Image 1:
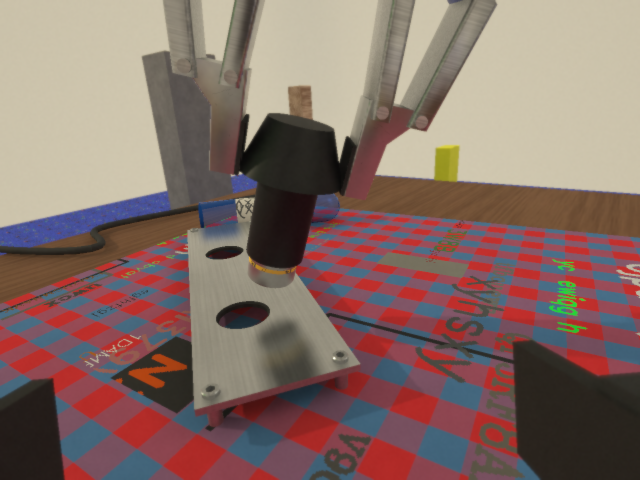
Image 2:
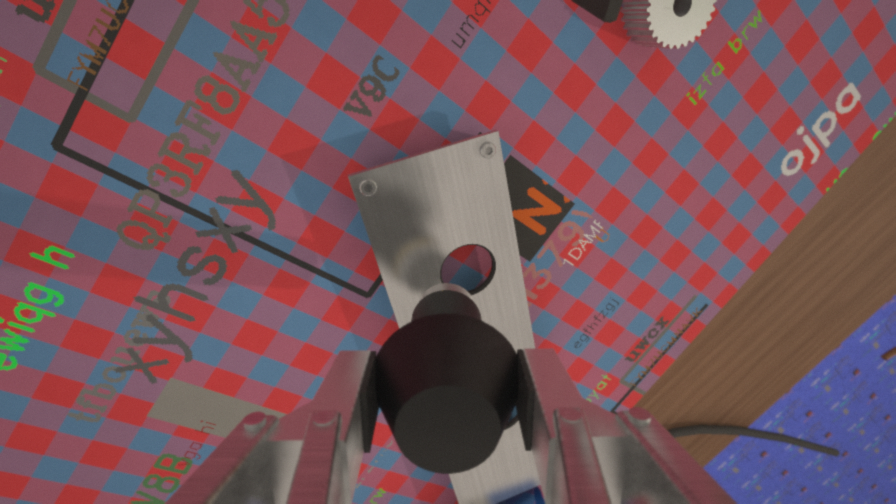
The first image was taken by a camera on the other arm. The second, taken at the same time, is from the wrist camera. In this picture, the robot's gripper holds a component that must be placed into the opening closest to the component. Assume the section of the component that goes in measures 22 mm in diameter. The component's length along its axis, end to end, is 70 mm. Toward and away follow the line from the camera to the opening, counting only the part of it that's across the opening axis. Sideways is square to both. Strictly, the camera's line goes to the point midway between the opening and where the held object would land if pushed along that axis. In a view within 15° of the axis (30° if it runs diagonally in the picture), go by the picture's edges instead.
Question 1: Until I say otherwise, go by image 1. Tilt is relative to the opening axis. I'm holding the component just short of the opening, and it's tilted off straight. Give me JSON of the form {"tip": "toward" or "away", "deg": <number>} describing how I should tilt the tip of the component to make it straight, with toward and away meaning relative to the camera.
{"tip": "toward", "deg": 9}

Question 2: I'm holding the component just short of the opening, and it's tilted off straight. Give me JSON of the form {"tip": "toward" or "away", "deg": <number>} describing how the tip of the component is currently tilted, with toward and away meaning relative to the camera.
{"tip": "away", "deg": 9}

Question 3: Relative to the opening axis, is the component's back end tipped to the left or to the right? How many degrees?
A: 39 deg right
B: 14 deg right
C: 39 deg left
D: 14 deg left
B

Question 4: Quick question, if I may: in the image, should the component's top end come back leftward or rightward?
It should come back 14° leftward.

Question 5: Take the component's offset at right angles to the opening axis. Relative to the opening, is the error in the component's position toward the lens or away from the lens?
Away from the lens
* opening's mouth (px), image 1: (243, 314)
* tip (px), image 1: (270, 275)
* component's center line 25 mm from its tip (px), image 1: (280, 226)
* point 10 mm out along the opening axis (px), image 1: (240, 294)
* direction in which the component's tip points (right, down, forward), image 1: [-0.22, 0.88, 0.41]
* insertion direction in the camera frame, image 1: [0.05, 0.94, 0.33]
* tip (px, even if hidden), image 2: (446, 308)
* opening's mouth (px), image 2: (468, 270)
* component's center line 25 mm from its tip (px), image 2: (446, 340)
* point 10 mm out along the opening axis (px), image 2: (476, 282)
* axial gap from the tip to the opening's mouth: 14.9 mm
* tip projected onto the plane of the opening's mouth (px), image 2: (436, 289)
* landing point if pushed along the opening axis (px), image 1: (273, 303)
